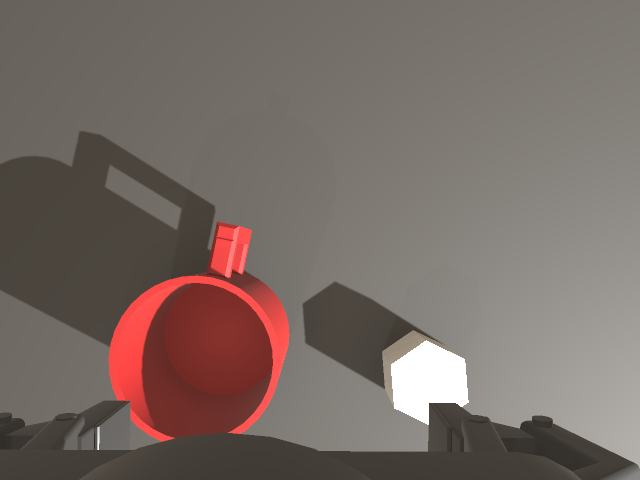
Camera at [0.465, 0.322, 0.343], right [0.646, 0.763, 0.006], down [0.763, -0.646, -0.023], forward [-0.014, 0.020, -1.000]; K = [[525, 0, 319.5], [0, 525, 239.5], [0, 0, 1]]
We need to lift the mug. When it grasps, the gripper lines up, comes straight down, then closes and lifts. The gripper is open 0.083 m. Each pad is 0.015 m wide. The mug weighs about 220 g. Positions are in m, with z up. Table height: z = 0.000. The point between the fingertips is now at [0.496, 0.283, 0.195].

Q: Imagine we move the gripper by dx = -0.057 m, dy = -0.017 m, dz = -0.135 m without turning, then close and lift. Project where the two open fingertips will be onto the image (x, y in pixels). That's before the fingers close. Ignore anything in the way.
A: [127, 281] and [282, 282]

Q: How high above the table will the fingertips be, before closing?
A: 0.060 m

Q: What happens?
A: It's held firmly, and lifts cleanly.
